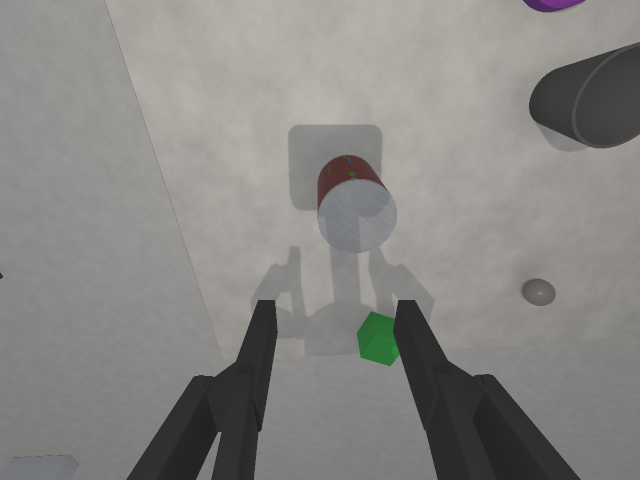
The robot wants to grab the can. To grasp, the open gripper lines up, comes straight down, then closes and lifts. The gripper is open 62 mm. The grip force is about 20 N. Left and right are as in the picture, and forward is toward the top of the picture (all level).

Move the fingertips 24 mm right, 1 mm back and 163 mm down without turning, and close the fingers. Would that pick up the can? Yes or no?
No
